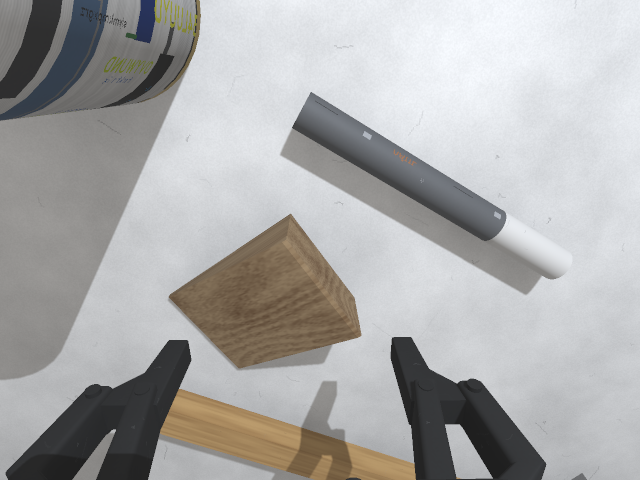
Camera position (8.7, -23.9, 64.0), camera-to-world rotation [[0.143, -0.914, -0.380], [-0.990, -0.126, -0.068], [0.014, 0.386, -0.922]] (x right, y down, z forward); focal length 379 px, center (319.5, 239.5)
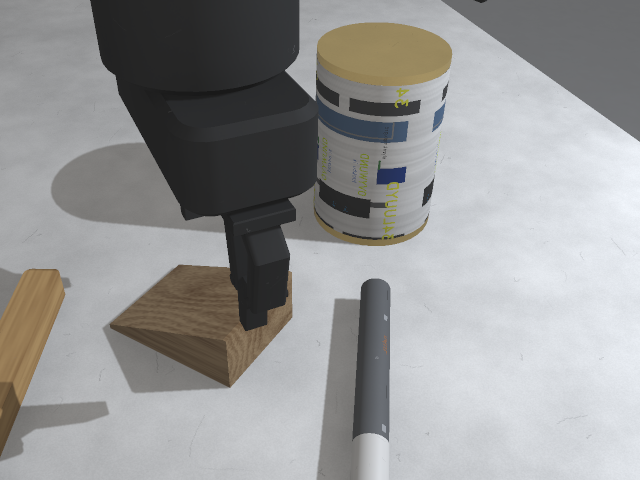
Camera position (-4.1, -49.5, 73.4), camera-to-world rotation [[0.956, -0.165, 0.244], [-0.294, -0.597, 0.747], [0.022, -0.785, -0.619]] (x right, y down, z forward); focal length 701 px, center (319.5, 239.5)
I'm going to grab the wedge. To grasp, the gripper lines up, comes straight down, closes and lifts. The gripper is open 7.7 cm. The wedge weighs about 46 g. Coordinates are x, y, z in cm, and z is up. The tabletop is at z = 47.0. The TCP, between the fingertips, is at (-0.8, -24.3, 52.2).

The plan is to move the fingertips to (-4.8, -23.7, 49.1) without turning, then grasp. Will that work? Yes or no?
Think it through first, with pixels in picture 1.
Open fingertips: (195, 372) and (350, 370)
Their height above the table: 2.1 cm
Way in: clear.
Between the pads: nothing. They close 0.5 cm short of it.
Answer: No
